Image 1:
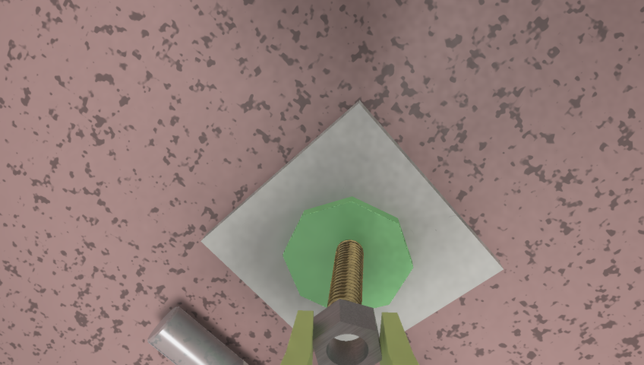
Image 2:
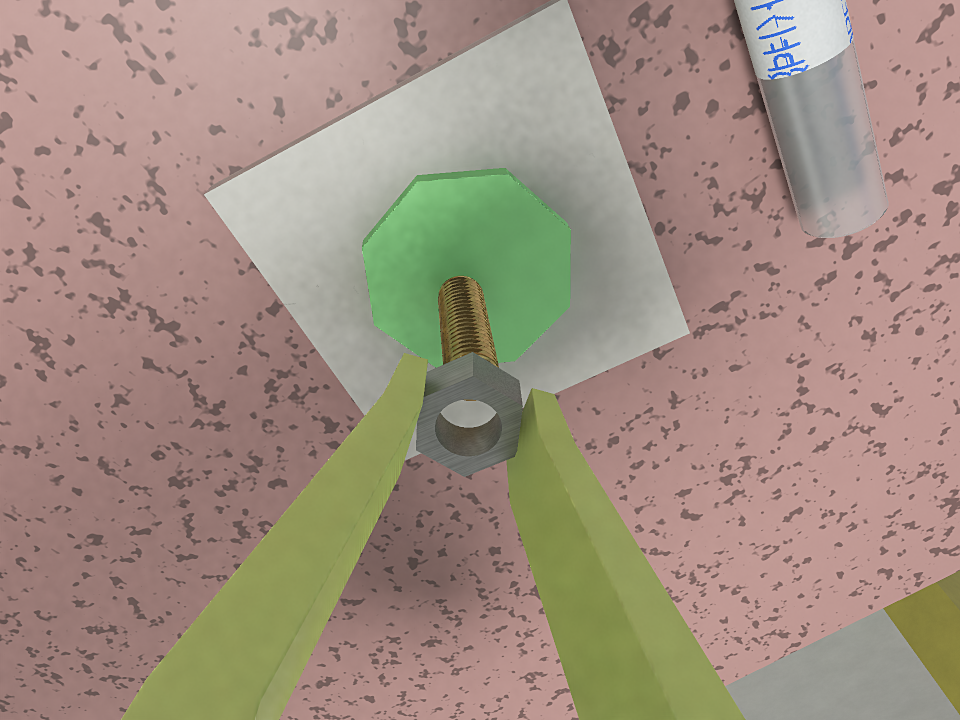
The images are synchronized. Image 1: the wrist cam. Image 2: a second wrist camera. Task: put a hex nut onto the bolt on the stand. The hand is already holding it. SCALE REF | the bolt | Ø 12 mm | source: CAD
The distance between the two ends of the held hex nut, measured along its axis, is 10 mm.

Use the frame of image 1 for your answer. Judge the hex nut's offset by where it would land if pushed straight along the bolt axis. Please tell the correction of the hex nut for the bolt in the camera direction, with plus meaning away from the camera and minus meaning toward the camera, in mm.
+1.0 mm

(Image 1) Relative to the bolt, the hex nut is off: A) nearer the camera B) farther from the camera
A

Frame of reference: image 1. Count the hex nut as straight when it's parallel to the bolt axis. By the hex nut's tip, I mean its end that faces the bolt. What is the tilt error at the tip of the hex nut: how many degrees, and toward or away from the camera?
2° toward the camera

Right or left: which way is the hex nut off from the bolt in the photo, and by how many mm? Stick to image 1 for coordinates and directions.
Right, 1.1 mm

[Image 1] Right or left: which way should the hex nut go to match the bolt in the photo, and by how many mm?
Left, 1.1 mm

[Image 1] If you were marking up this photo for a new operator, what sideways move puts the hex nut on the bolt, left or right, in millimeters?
Left, 1.1 mm

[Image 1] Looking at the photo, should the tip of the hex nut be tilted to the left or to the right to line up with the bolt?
To the right.
